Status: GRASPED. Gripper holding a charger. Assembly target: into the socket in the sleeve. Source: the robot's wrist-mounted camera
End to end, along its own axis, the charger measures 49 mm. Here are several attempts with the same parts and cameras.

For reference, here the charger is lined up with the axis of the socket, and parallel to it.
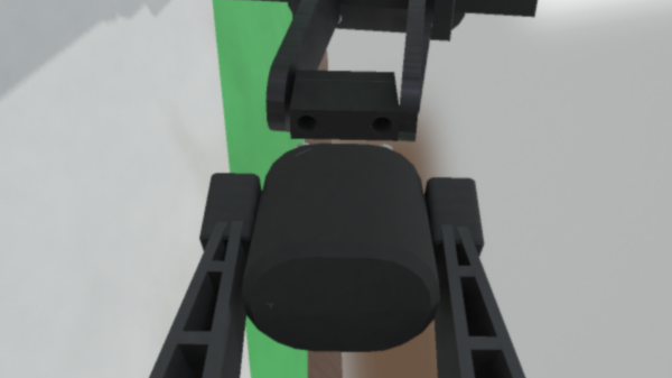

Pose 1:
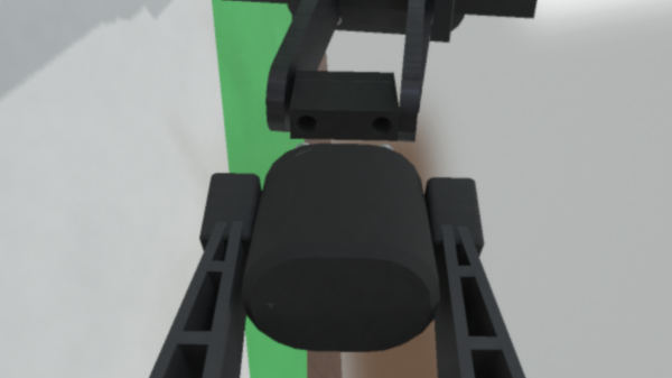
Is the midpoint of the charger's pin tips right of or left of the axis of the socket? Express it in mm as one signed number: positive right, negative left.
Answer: 0
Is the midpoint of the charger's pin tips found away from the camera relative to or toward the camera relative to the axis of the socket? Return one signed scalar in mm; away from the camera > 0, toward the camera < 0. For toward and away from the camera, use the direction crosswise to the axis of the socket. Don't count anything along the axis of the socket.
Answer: 0
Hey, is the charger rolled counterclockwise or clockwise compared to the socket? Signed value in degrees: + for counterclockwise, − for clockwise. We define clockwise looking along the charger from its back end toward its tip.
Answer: 0.0

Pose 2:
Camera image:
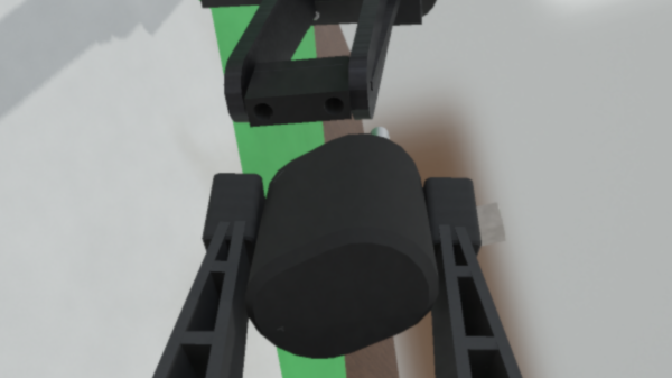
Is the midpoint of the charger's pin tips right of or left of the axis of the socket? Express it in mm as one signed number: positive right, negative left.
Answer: +12
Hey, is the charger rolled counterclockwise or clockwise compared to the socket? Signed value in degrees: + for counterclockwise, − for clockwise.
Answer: +25.2

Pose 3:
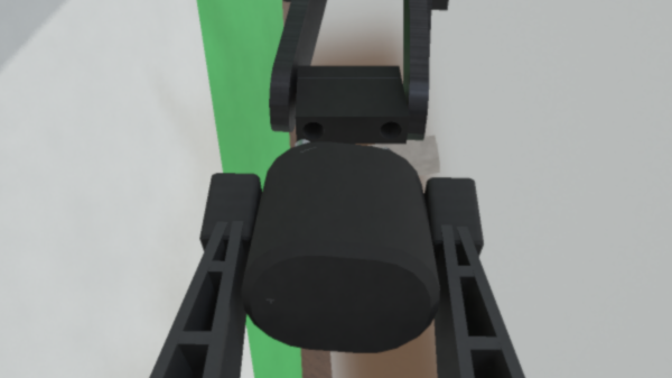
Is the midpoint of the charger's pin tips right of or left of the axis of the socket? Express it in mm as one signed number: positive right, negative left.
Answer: -2
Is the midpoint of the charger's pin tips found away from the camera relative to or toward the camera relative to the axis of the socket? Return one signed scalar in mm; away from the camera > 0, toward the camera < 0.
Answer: 0
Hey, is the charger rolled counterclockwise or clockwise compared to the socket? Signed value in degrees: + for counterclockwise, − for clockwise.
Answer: -4.8

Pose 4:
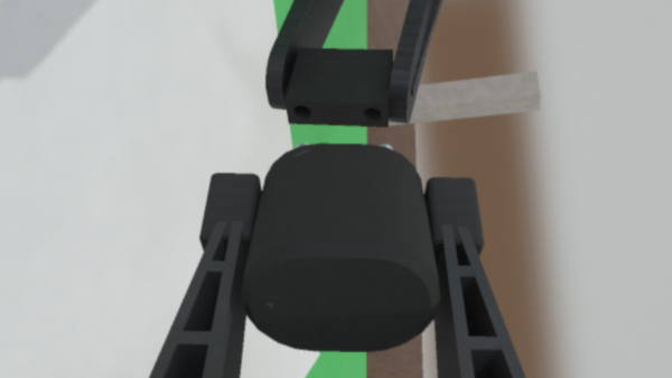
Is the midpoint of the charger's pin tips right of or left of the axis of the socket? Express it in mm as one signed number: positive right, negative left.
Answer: +3
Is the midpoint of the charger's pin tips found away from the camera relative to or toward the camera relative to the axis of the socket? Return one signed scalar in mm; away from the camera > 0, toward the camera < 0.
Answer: -8
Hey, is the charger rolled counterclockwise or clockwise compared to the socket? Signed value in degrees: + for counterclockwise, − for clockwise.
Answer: -3.4
